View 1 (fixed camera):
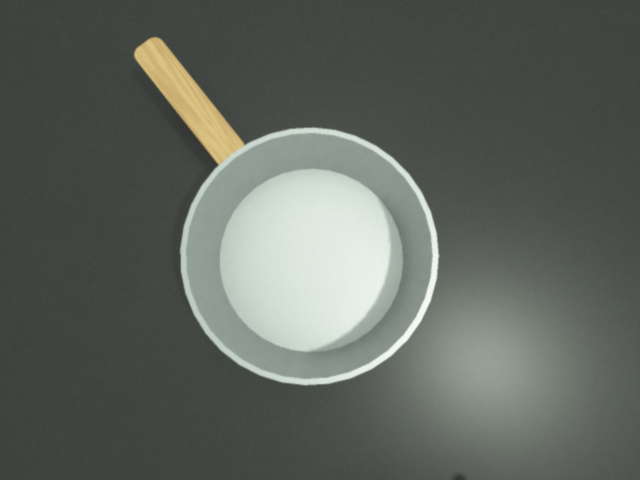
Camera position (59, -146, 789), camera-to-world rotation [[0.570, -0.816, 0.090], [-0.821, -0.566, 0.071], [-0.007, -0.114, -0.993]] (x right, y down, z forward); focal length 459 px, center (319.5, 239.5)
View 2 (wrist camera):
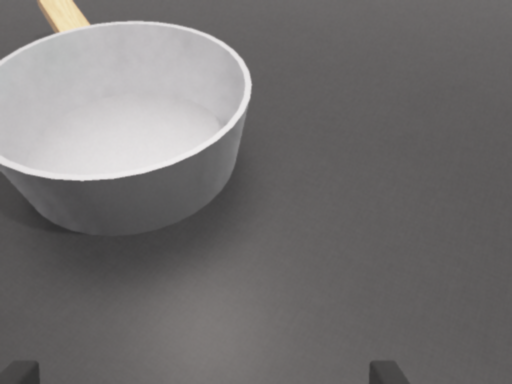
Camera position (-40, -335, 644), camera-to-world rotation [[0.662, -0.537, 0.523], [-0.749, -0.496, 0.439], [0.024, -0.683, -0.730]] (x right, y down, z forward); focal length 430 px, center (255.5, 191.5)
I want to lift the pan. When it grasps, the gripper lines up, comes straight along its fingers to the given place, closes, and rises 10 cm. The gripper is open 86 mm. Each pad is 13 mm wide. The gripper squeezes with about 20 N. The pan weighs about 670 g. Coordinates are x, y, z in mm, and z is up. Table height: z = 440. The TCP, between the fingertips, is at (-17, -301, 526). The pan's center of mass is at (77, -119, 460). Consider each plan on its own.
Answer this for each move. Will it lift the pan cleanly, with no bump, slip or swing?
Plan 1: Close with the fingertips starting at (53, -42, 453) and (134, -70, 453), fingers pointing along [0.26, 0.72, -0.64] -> No.
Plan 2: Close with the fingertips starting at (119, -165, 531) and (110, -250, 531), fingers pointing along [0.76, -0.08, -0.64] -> No.
